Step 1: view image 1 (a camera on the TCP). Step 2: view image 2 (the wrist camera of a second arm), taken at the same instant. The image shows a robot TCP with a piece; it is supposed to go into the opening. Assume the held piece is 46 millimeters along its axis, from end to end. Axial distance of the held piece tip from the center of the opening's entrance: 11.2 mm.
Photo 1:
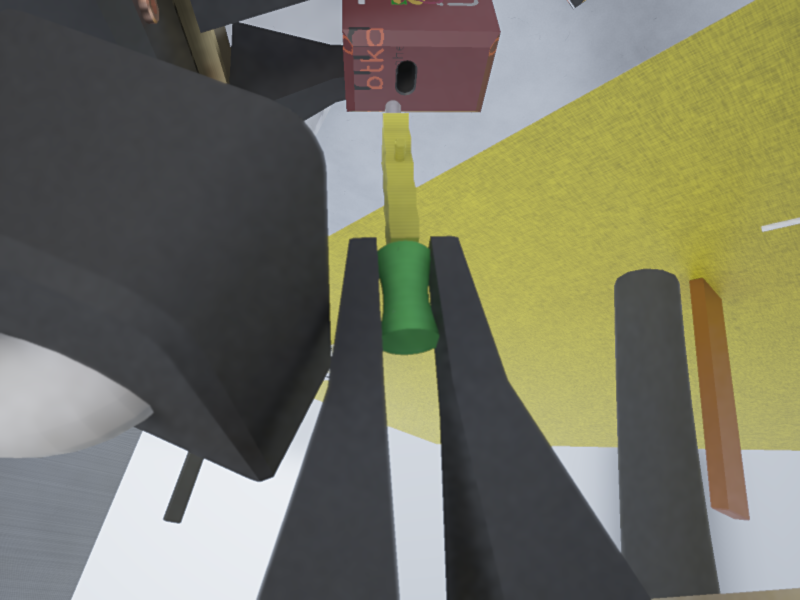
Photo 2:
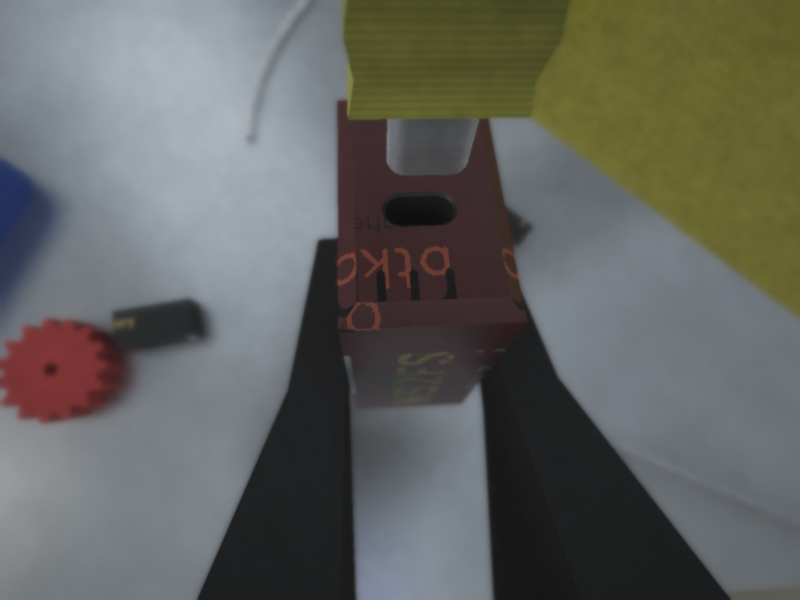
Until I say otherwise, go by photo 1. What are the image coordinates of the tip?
[392, 114]
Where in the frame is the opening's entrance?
[406, 78]
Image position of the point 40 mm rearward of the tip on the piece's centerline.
[406, 305]
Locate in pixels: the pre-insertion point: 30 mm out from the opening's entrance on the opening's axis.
[417, 194]
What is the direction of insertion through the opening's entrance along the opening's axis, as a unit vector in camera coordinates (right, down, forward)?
[-0.06, -0.87, 0.49]
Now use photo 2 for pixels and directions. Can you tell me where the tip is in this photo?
[426, 161]
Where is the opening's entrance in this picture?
[419, 208]
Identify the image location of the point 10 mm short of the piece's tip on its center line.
[444, 49]
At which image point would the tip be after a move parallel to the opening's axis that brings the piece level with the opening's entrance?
[415, 236]
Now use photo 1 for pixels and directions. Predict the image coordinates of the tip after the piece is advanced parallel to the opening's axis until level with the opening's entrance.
[389, 75]
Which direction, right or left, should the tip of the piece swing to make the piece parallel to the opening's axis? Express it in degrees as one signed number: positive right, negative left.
0
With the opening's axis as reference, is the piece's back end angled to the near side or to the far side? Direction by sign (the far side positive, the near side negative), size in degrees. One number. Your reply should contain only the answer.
0
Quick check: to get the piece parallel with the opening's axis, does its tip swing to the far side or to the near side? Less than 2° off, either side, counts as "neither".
neither
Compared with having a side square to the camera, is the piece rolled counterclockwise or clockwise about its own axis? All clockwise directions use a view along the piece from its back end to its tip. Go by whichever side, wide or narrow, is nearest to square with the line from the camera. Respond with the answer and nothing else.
Clockwise
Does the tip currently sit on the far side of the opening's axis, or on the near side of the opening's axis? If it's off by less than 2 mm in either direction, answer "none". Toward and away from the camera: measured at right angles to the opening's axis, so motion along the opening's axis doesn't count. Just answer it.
none
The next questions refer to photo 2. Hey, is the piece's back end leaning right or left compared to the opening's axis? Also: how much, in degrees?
0°
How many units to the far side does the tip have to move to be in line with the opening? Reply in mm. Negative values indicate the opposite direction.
3.4
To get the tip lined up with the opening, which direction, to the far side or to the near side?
Far side
